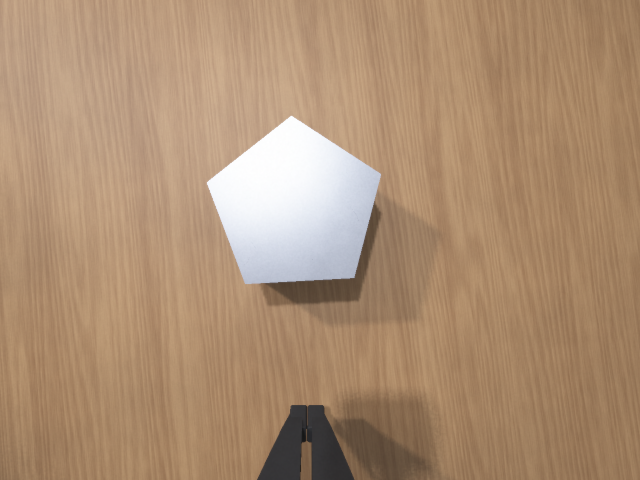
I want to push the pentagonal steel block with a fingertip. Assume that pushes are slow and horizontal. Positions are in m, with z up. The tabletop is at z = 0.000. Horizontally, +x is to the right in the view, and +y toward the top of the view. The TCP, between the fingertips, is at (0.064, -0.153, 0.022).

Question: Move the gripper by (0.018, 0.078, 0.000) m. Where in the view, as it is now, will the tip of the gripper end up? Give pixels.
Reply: (344, 247)

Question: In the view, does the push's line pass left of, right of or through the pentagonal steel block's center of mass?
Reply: Right of it

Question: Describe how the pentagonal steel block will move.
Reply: It slides, and turns counterclockwise by about 15° (seen from above).

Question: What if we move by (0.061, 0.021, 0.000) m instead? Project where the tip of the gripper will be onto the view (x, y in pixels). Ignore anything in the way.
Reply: (435, 365)

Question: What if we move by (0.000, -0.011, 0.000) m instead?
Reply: (307, 434)

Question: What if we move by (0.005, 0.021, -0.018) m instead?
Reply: (317, 355)
